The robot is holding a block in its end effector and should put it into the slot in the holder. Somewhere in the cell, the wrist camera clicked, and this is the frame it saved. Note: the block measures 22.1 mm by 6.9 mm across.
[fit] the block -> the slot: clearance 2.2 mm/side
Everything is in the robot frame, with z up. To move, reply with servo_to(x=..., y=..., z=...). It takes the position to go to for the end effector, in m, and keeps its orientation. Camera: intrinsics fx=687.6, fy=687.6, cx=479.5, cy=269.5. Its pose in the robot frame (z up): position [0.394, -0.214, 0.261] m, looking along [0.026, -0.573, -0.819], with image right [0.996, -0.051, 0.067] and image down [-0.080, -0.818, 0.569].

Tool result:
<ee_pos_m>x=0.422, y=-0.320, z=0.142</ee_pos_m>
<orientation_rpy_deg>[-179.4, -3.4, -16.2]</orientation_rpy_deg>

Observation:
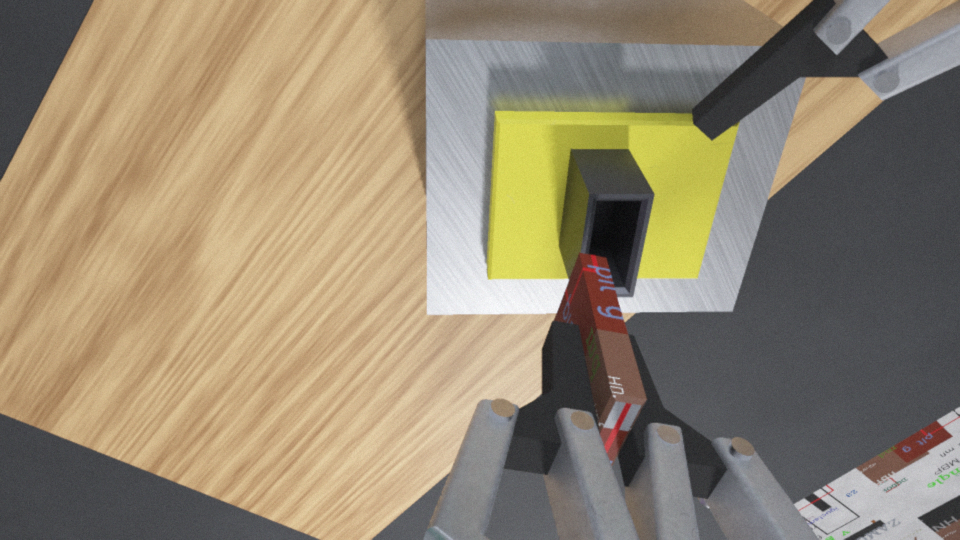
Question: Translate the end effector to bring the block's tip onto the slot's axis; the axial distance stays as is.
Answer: servo_to(x=0.432, y=-0.312, z=0.142)
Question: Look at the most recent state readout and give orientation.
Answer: [-179.4, -3.4, -16.2]
